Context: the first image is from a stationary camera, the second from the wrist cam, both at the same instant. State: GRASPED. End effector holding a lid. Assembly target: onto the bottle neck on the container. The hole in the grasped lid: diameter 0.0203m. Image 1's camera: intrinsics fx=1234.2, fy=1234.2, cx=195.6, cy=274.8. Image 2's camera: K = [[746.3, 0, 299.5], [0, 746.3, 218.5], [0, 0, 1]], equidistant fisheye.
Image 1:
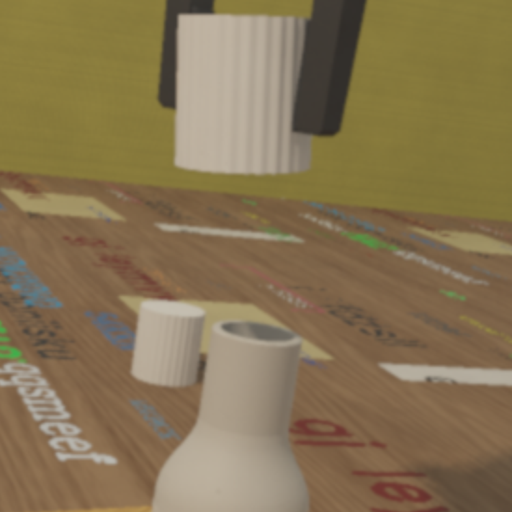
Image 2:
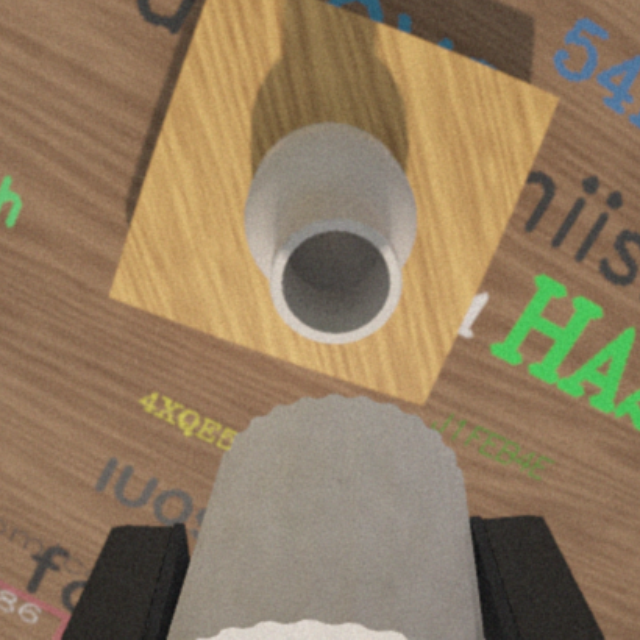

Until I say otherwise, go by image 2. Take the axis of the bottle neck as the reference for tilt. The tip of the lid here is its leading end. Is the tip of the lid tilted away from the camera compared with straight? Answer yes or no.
no
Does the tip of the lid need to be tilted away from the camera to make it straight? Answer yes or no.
yes
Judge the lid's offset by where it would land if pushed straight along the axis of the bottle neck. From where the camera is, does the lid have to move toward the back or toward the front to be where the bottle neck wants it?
front
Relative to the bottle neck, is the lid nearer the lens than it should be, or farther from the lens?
Farther
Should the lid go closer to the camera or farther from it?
Closer
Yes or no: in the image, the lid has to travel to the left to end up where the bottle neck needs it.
No
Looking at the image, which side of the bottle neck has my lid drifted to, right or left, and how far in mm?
Left, 1.2 mm
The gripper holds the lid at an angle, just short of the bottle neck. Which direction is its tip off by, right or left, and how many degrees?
Right, 4.7 degrees
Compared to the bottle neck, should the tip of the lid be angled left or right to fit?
Left.
